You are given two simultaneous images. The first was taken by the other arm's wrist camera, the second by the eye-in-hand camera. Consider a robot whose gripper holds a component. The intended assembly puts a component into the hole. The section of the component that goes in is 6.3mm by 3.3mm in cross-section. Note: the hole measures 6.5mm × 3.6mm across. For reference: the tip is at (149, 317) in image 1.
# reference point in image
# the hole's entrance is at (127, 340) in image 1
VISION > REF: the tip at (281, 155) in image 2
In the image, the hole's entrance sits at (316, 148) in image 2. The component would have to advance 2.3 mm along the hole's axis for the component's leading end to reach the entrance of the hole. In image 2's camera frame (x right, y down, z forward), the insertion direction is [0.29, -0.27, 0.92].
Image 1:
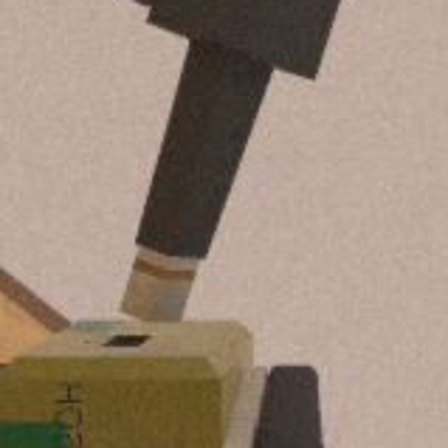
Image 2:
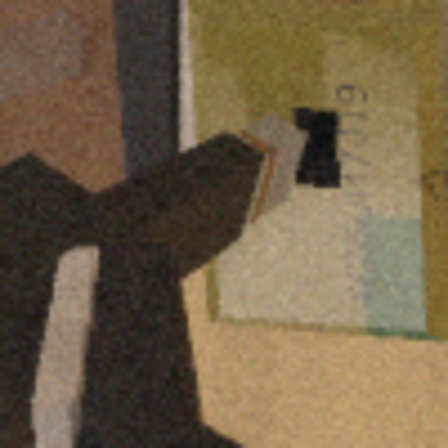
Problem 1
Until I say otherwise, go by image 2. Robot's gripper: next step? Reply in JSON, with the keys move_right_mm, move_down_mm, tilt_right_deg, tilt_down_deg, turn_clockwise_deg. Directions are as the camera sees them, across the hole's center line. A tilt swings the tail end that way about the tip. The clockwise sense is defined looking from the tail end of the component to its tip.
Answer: {"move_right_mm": 2.2, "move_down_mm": 0.0, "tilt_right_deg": 18, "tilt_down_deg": -2, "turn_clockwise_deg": -21}
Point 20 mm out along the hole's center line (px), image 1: (126, 131)
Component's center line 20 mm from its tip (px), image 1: (213, 117)
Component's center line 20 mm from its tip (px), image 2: (124, 250)
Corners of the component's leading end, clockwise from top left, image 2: (274, 112), (309, 132), (288, 199), (254, 178)
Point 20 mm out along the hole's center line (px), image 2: (244, 249)
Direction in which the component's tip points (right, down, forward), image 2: [0.57, -0.26, 0.78]
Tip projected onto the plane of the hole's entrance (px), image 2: (289, 145)
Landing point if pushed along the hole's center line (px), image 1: (150, 340)
